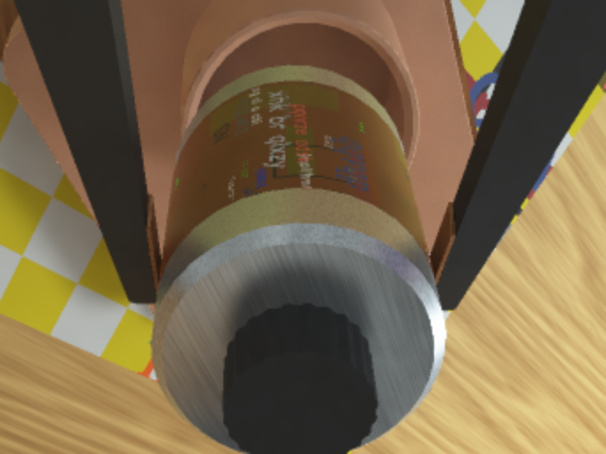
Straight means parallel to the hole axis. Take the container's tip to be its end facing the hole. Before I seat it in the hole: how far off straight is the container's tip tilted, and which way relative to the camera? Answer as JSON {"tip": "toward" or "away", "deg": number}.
{"tip": "away", "deg": 2}
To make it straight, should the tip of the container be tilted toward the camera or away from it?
The tip should be tilted 2° toward the camera.
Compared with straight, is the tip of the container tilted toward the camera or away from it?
The tip is tilted 2° away from the camera.
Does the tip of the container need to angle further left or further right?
Further left
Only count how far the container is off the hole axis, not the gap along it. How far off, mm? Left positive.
3.7 mm
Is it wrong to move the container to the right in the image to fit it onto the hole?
No
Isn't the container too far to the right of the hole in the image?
No
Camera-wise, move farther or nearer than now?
Farther
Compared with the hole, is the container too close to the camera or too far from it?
Too close
